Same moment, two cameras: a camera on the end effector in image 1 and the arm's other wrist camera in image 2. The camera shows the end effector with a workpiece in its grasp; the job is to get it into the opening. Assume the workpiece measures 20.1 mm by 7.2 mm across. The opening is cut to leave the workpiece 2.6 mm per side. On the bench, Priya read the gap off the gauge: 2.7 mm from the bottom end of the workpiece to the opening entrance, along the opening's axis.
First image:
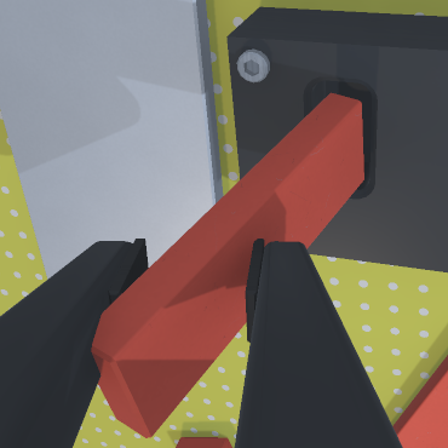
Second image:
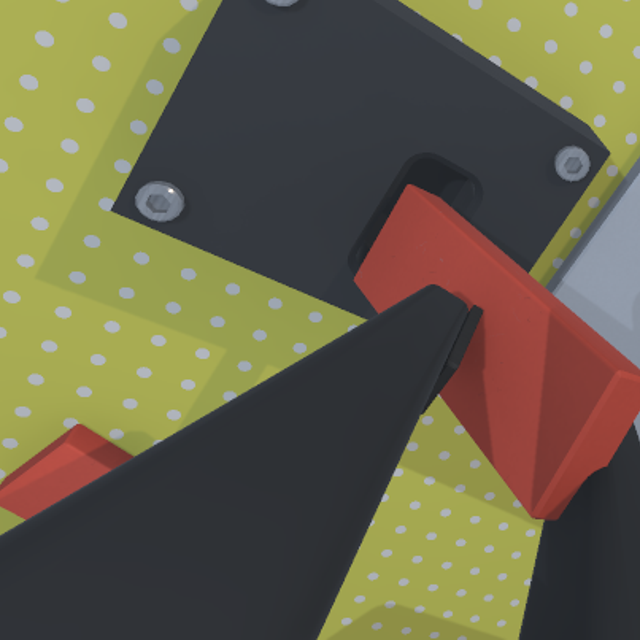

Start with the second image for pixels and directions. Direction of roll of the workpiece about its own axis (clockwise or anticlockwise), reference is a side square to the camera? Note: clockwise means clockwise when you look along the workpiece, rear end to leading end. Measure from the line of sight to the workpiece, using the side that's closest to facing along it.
Anticlockwise
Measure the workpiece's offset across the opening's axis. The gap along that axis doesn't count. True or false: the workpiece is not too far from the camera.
False
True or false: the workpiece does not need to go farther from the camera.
True
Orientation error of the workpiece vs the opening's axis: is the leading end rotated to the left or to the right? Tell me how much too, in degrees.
Left, 21°
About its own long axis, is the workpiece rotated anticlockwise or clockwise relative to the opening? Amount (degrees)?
Clockwise, 1°
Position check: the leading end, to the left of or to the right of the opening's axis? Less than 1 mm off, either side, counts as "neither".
Left
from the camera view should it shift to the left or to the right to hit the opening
to the right
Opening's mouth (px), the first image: [340, 140]
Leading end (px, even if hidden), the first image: [348, 136]
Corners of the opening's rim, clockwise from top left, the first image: [309, 82], [371, 86], [368, 195], [312, 188]
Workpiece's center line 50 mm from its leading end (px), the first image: [186, 313]
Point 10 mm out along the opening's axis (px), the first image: [329, 164]
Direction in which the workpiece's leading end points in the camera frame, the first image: [0.52, -0.57, 0.63]
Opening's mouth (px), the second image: [416, 227]
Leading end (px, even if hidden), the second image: [396, 238]
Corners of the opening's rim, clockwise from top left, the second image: [420, 153], [482, 187], [412, 295], [349, 267]
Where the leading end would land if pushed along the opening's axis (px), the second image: [397, 232]
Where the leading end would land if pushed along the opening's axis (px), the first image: [351, 131]
